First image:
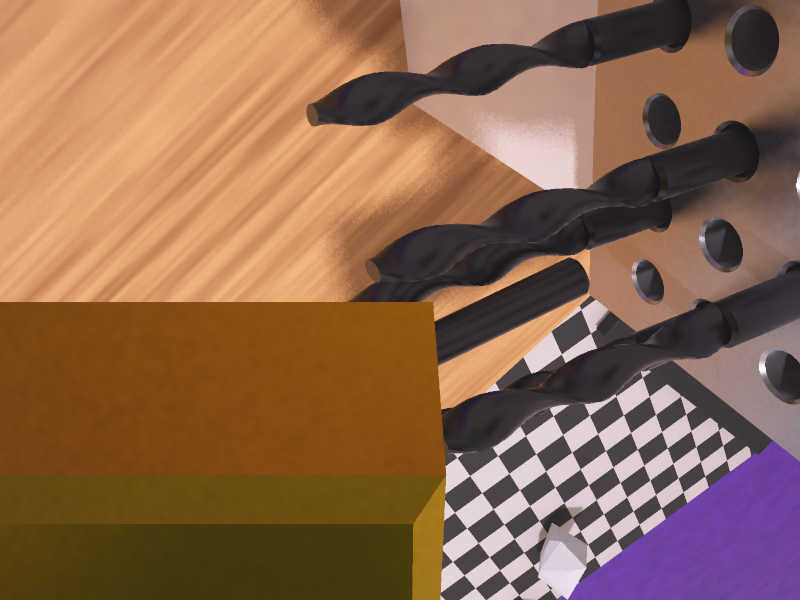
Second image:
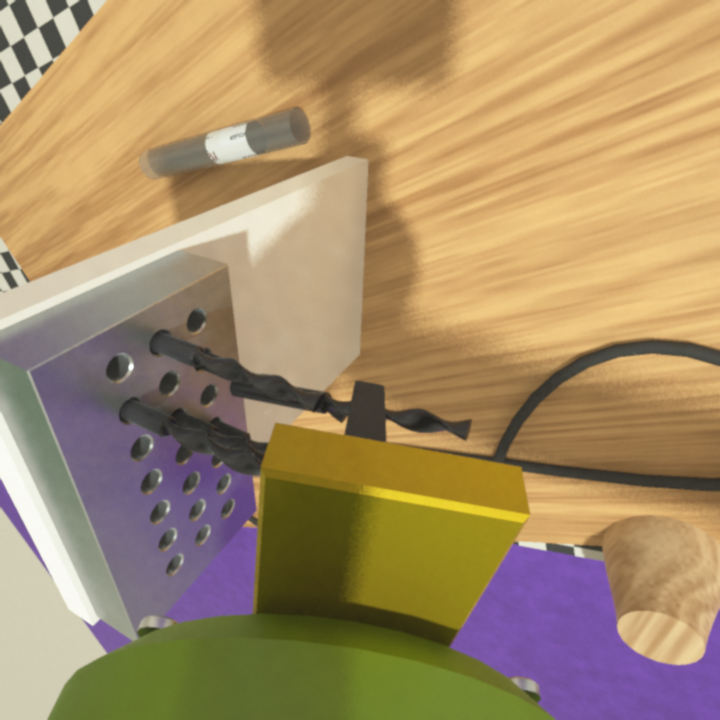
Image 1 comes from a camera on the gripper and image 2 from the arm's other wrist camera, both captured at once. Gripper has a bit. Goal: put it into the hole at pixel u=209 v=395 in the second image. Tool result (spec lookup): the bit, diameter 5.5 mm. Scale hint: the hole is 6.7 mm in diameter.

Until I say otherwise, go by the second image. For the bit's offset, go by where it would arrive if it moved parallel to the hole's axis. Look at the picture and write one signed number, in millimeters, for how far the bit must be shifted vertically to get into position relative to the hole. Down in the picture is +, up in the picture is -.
+5.2 mm
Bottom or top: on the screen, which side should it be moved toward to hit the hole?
bottom
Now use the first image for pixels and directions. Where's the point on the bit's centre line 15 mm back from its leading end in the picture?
[481, 321]
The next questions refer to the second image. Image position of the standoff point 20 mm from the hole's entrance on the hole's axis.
[262, 417]
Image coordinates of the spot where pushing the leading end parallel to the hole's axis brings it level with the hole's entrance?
[185, 366]
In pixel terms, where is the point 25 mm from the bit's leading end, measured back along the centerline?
[315, 401]
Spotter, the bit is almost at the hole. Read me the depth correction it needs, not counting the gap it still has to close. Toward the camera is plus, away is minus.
-15.4 mm
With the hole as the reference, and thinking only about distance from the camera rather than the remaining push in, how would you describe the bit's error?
Closer to the camera than the target
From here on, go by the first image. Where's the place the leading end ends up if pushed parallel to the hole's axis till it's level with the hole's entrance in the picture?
[684, 236]
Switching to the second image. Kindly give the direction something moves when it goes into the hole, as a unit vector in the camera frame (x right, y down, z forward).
[-0.89, -0.29, 0.36]
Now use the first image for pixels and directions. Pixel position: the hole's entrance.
[661, 121]
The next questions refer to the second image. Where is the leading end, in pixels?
[235, 386]
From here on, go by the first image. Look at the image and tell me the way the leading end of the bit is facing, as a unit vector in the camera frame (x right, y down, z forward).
[0.90, -0.42, 0.12]
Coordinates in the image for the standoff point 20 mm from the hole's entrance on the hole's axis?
[533, 160]
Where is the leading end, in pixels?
[580, 274]
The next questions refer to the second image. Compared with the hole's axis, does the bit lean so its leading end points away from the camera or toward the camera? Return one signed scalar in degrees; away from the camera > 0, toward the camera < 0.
5
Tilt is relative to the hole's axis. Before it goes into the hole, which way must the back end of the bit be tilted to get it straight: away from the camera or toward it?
The back end must be tilted 5° away from the camera.
